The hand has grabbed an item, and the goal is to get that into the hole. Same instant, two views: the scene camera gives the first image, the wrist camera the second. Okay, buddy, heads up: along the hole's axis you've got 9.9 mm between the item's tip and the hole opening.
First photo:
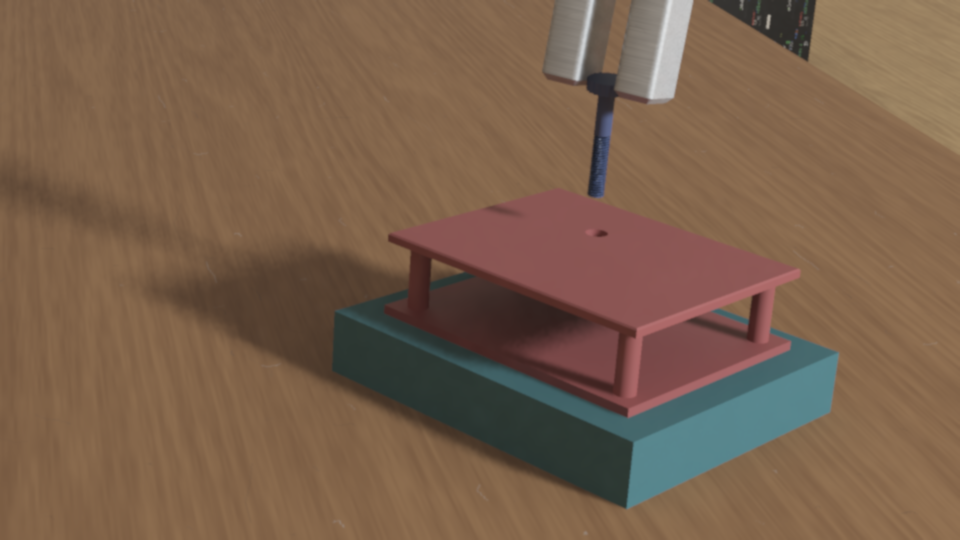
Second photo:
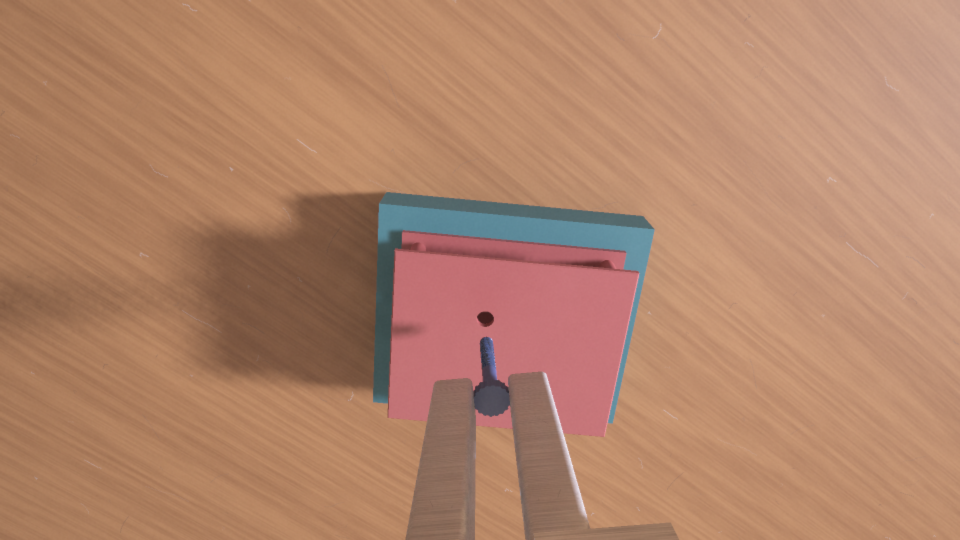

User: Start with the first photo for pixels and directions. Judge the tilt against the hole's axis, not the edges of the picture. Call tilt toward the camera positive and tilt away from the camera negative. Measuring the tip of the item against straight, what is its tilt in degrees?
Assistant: -4°

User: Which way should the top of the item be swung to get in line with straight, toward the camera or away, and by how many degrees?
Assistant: Away from the camera, 4°

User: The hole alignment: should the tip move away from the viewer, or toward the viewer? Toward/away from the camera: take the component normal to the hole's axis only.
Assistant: away

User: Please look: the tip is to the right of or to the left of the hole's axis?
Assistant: left
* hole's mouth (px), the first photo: (596, 233)
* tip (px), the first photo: (595, 195)
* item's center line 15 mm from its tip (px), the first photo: (602, 133)
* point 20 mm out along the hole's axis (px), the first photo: (604, 150)
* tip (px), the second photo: (486, 342)
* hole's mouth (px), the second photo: (485, 319)
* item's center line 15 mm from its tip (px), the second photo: (489, 371)
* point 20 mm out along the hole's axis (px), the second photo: (485, 351)
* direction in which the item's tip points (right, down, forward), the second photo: [-0.03, -0.42, 0.91]
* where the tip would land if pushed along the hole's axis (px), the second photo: (486, 326)
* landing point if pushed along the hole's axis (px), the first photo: (591, 235)

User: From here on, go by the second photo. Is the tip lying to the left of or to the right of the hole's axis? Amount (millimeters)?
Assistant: 0 mm
